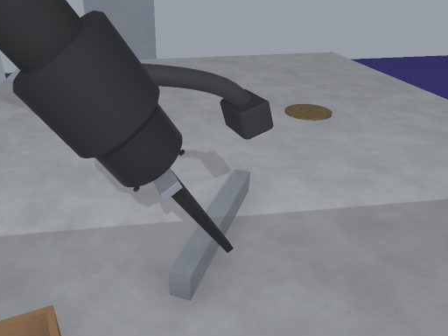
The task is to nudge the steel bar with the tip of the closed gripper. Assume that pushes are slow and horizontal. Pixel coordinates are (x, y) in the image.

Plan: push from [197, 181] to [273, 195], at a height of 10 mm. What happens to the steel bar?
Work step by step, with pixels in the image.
In the image, it goes mostly right.
The center of mass is at [216, 222].
The push's line passes above the center of mass.
Pushing right, above the center of mass, turns it clockwise.
Answer: It slides, and turns clockwise by about 25° (seen from above).
